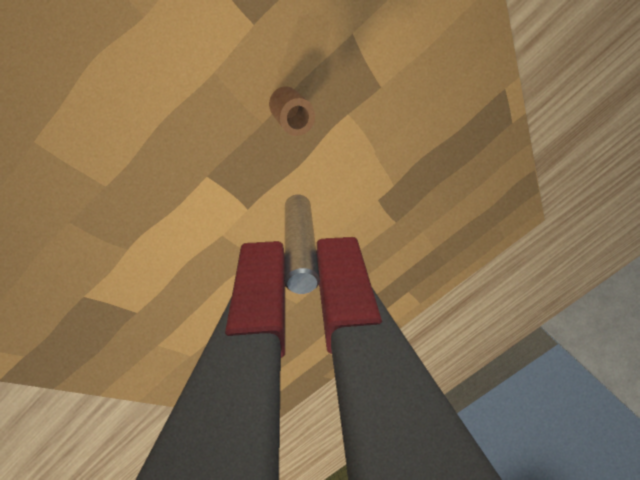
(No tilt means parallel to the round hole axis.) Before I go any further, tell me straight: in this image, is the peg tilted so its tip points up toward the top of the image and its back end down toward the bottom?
No

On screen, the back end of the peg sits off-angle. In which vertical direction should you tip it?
Down

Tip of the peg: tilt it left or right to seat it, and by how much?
Left by 15.0°

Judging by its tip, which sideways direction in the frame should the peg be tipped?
Left

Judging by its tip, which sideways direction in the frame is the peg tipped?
Right

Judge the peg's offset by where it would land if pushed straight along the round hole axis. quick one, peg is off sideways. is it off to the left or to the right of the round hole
to the left

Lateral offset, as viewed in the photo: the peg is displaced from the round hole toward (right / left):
Left

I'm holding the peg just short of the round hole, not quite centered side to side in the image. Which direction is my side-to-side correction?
Rightward.

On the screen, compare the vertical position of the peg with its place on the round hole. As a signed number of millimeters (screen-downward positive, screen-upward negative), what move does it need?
-14.2 mm
